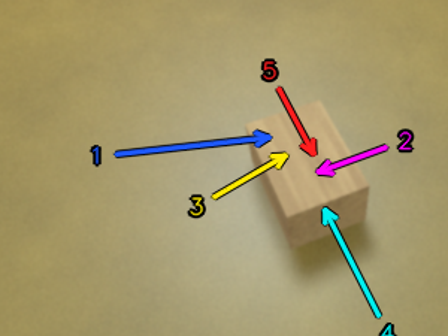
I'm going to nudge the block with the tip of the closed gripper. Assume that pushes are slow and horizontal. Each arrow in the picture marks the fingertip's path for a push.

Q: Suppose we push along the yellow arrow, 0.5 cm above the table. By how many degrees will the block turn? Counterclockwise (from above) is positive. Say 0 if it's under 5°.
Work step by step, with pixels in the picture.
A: The push goes from [214, 196] to [285, 155].
In the picture, it goes mostly right.
The center of mass is at [305, 172]. Projected to the push's height, it's at [306, 181].
The push's line passes above the center of mass.
Pushing right, above the center of mass, turns it clockwise.
Answer: -34
